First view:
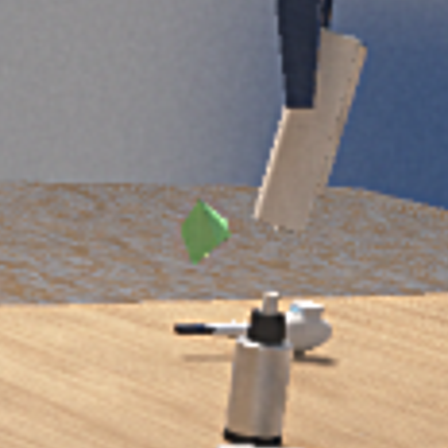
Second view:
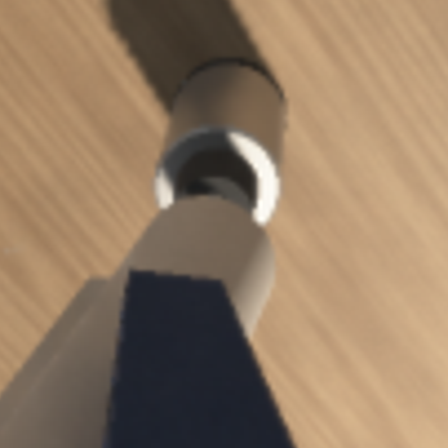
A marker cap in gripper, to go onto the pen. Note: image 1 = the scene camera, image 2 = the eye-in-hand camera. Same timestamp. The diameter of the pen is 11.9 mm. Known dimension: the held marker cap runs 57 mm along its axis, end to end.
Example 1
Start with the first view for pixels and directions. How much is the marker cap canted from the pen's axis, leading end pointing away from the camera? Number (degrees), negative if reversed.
2

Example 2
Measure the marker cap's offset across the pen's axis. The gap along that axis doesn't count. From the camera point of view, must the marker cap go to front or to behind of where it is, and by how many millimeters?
To behind, 6 mm

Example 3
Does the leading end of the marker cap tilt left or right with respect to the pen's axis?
left

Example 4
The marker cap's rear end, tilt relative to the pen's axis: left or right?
right
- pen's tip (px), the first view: [271, 292]
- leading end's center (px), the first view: [278, 224]
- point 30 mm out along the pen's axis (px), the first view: [284, 192]
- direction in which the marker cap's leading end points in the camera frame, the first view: [-0.26, 0.92, 0.30]
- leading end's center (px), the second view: [207, 261]
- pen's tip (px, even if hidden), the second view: [209, 233]
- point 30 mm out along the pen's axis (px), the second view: [190, 348]
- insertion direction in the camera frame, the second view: [0.13, -0.56, 0.82]
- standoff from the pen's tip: 21 mm
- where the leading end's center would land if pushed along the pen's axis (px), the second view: [219, 187]
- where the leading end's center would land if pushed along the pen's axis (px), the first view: [268, 295]
